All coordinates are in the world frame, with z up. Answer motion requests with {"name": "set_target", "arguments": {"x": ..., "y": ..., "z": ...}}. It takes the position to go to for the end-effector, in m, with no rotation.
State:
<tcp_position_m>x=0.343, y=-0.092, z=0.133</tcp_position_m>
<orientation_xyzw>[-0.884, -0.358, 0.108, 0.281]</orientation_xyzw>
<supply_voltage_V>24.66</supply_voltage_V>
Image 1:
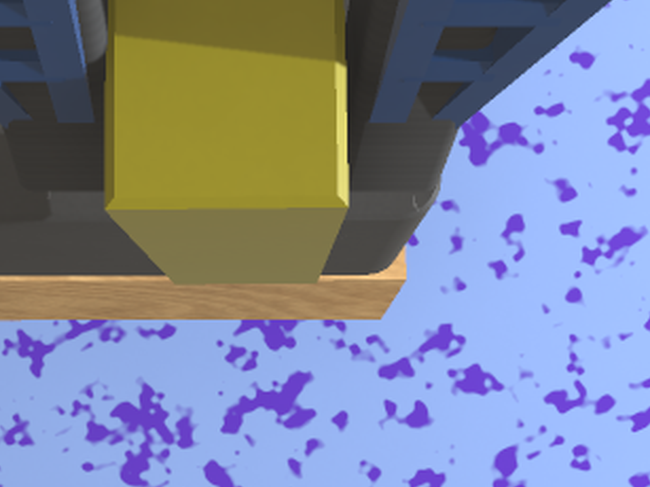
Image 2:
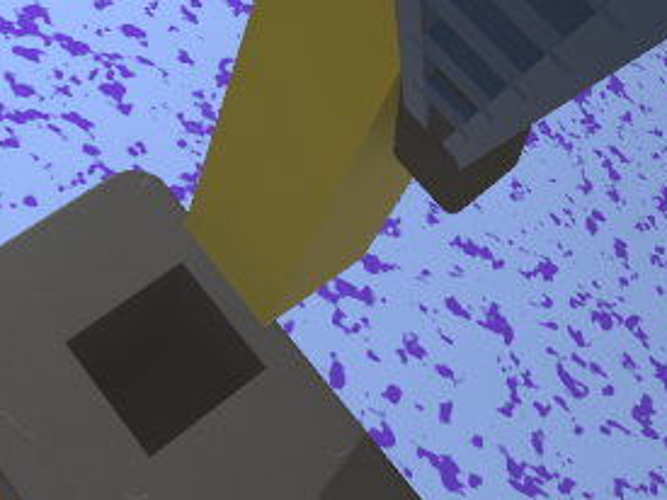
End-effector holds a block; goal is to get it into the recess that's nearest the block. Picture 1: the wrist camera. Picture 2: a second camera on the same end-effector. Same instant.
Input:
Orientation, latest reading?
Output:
[-0.884, -0.358, 0.108, 0.281]
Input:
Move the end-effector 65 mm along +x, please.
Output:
{"name": "set_target", "arguments": {"x": 0.408, "y": -0.092, "z": 0.133}}
